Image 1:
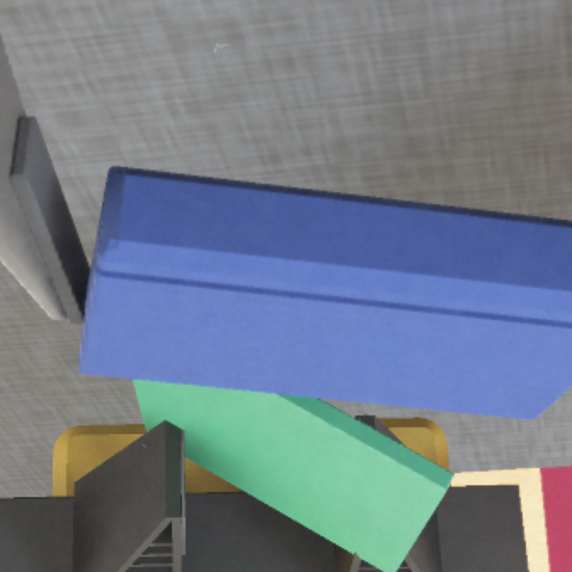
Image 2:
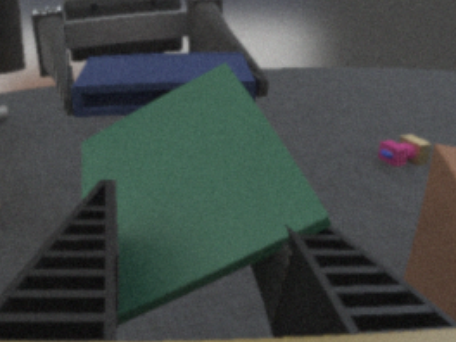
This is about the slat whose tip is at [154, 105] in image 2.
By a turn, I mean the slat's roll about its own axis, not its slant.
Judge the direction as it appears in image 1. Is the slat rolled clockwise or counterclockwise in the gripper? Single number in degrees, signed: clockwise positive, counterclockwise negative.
32
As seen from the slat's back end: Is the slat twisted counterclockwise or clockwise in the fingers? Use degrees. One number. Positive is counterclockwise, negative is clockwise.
32
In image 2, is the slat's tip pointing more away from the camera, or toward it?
away
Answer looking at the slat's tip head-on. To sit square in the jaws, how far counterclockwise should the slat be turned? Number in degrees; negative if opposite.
32
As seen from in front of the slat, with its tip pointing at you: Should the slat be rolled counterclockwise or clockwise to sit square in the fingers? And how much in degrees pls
counterclockwise, 32°
